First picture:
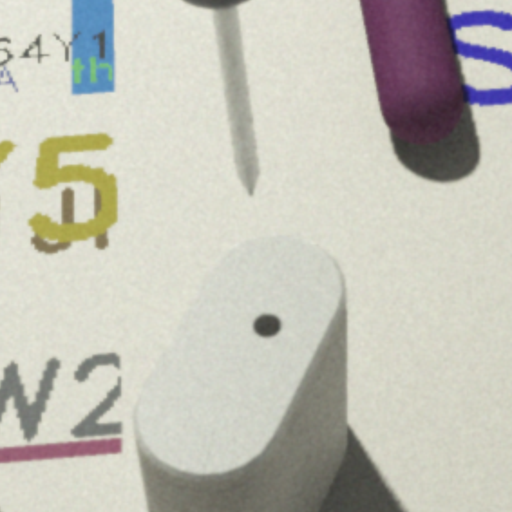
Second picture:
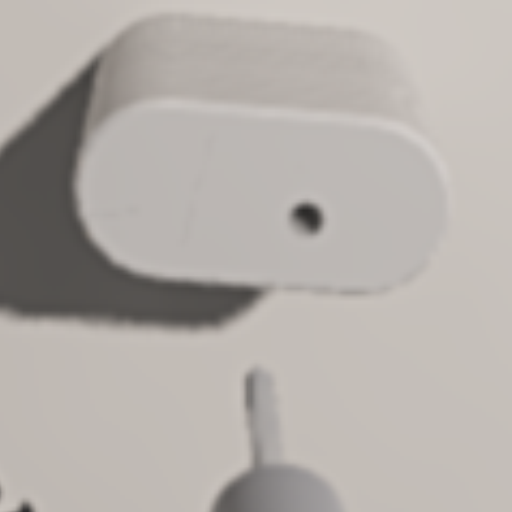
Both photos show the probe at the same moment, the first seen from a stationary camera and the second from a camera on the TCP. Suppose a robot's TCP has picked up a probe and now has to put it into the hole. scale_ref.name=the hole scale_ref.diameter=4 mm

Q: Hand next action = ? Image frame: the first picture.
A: Tilt the probe's tail end 3° right and 3° towards the camera, pivoting on its leading end. Shift the probe 0.9 mm right and 6.2 mm away from the camera. Then slide it straight in.
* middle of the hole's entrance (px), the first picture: (267, 325)
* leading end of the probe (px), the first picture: (251, 195)
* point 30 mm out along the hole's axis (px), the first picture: (258, 188)
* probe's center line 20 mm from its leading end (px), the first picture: (234, 78)
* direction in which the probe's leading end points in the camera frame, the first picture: [0.07, 0.68, 0.73]
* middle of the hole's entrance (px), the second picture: (306, 220)
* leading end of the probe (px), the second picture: (256, 367)
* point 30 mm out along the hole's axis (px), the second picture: (319, 324)
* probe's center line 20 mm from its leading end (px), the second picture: (267, 449)
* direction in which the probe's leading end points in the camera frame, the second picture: [-0.07, -0.44, 0.90]
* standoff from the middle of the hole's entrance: 36.6 mm
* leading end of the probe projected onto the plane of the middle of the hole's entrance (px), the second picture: (250, 233)
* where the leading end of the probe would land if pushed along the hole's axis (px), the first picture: (263, 363)
